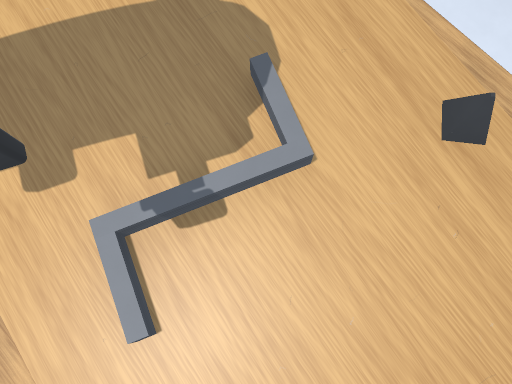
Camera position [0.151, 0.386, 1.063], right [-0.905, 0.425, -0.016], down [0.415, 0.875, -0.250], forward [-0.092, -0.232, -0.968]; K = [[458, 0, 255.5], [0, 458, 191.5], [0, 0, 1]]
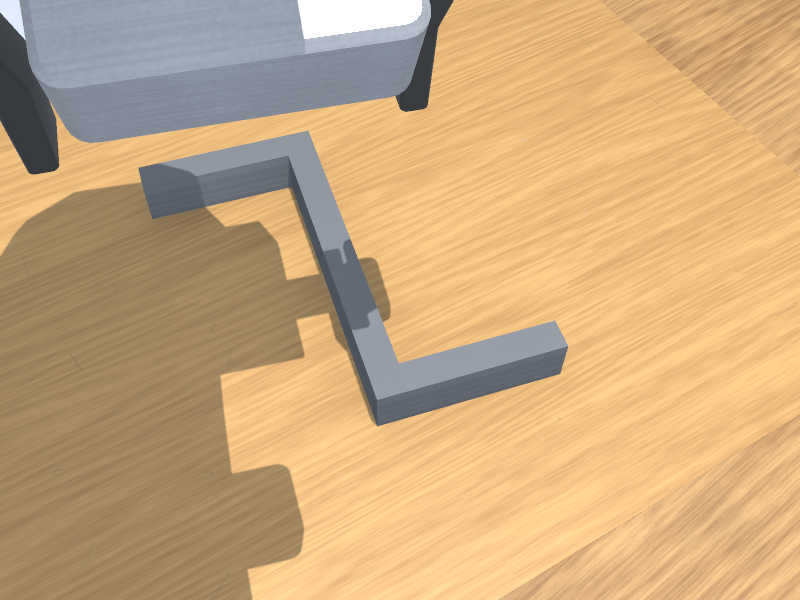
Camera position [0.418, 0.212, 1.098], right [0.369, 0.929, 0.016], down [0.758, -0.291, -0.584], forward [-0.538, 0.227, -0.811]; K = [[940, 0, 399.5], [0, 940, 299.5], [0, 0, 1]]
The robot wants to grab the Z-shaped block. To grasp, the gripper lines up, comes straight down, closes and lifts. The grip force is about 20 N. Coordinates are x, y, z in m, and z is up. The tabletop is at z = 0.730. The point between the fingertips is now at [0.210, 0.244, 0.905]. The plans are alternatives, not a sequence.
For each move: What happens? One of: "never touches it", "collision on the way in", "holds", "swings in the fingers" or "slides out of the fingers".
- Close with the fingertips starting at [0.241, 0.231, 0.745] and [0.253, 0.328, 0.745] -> never touches it
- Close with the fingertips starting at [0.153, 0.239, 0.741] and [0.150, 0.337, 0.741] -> holds
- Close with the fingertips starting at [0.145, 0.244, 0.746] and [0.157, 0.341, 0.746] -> holds
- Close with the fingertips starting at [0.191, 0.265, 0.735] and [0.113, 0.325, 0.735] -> holds
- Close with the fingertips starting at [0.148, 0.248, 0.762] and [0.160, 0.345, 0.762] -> never touches it
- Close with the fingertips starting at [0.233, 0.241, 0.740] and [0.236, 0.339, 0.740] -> collision on the way in
